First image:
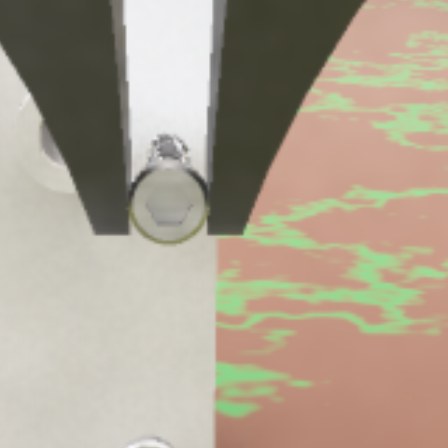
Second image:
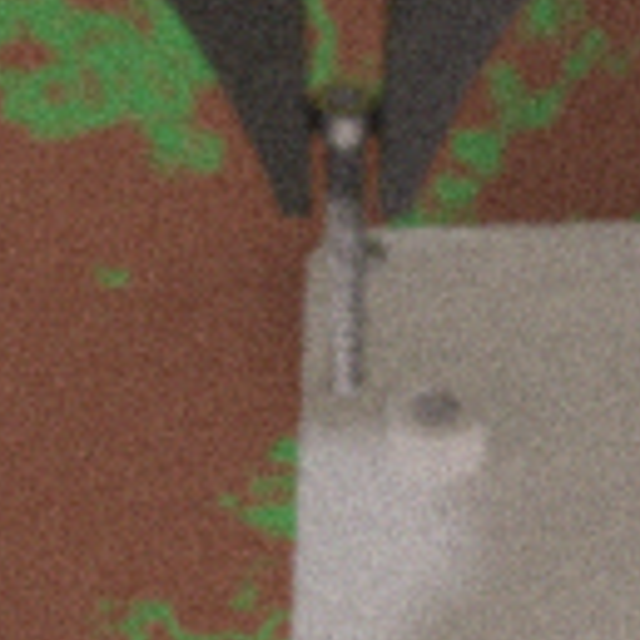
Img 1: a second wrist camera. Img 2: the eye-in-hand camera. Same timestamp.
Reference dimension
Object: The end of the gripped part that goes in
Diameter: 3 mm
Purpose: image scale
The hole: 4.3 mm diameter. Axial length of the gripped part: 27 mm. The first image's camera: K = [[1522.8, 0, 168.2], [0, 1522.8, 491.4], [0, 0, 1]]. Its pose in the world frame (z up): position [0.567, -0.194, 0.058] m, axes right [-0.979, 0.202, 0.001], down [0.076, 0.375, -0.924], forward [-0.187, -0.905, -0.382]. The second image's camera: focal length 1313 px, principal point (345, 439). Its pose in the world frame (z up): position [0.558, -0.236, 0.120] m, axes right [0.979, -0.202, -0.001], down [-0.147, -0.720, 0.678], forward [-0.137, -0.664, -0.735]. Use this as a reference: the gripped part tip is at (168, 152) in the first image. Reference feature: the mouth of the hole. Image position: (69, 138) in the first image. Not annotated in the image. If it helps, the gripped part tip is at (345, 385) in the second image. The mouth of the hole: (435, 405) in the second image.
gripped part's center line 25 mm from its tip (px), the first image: (168, 200)
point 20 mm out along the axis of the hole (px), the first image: (61, 192)
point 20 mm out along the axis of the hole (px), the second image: (437, 193)
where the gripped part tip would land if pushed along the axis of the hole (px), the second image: (346, 401)
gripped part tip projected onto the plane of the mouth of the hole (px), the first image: (167, 148)

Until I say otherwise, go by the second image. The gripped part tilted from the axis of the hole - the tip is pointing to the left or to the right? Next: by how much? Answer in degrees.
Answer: left, 2°

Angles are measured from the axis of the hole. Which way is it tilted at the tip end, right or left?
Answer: left

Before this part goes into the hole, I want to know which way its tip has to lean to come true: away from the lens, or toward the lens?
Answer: Toward the lens

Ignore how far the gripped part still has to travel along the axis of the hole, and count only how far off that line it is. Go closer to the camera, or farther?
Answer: Closer.

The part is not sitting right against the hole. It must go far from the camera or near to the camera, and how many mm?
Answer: Near to the camera, by 0.7 mm.
